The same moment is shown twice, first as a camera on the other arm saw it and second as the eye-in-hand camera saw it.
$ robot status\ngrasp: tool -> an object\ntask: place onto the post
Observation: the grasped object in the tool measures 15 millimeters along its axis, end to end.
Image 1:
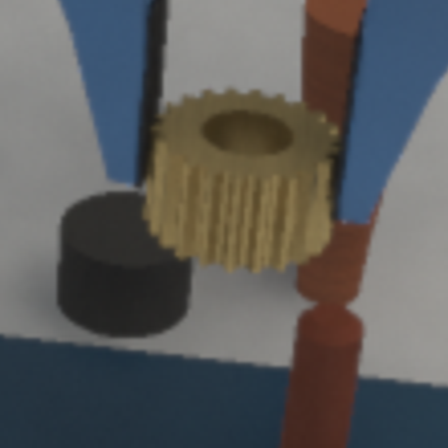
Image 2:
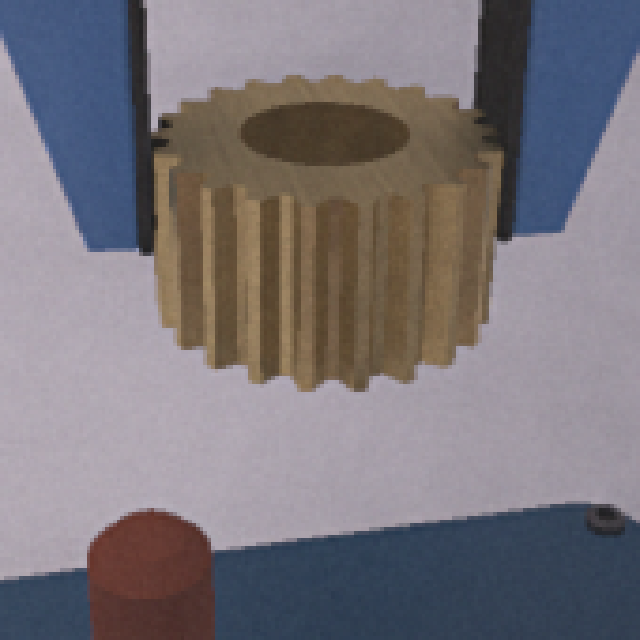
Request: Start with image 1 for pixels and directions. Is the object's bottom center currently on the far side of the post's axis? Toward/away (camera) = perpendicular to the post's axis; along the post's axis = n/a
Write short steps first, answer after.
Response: Image 1: bottom at (238, 222), post at (332, 314)
Image 2: bottom at (321, 297), post at (148, 534)
Let g be the gap along the axis, d the offset away from image 1's camera, and s the offset to the right in image 1
s ≈ -15.7 mm
In image 1 it looks 11.4 mm out along the axis: 0.82 g + 0.57 d + 0.02 s = 11.4
In image 2 it looks 17.5 mm out along the axis: 0.78 g - 0.63 d - 0.02 s = 17.5
Solving: g = 17.9 mm, d = -5.2 mm
Final answer: no
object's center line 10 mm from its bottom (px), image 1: (244, 162)
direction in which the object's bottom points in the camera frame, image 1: [-0.09, 0.86, 0.51]
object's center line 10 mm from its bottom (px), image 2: (323, 188)
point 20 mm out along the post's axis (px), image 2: (135, 323)
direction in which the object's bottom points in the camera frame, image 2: [0.02, 0.92, 0.39]
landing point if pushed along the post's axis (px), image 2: (320, 476)
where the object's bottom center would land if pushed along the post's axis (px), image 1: (227, 321)
